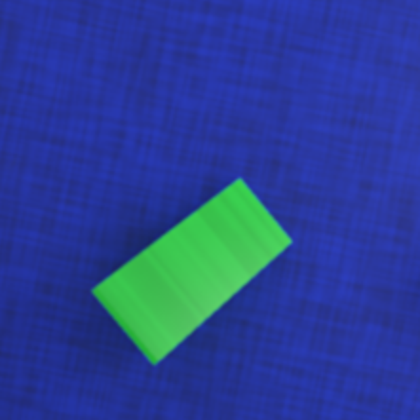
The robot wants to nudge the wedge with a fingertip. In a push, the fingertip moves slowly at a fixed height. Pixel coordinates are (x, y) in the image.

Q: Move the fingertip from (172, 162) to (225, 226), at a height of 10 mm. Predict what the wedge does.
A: It slides, and turns clockwise by about 25° (seen from above).
